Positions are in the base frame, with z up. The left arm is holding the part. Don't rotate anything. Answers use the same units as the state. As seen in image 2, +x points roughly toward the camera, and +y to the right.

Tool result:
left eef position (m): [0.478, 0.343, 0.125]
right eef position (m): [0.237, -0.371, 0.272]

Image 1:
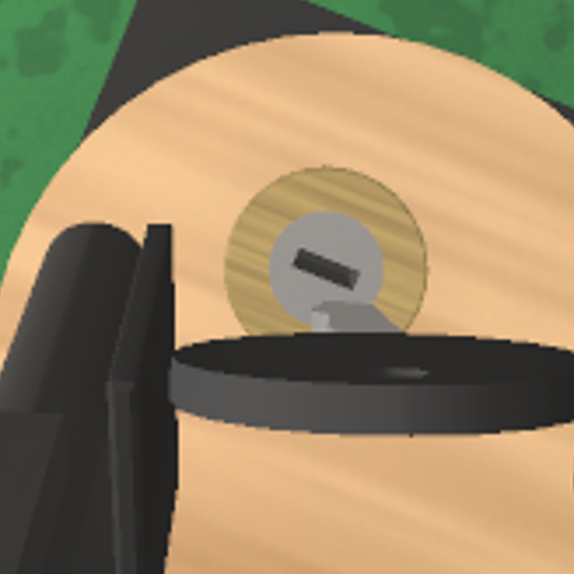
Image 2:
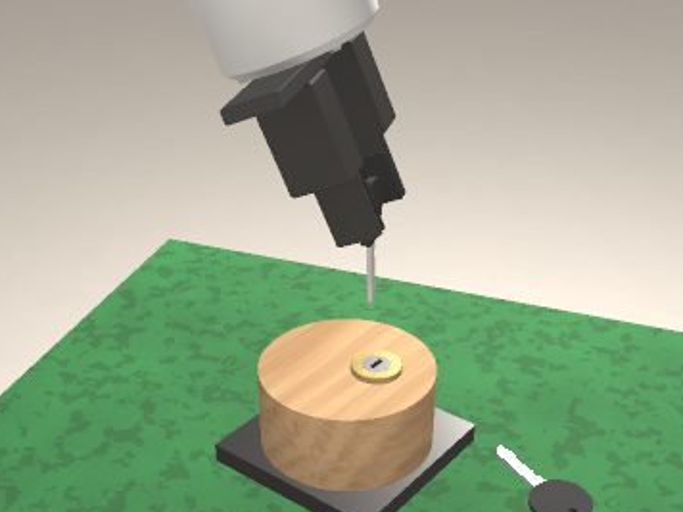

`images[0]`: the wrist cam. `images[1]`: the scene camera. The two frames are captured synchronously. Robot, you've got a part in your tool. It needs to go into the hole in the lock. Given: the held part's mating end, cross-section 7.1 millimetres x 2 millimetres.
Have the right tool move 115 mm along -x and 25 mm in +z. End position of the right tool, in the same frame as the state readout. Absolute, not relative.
[0.122, -0.371, 0.297]
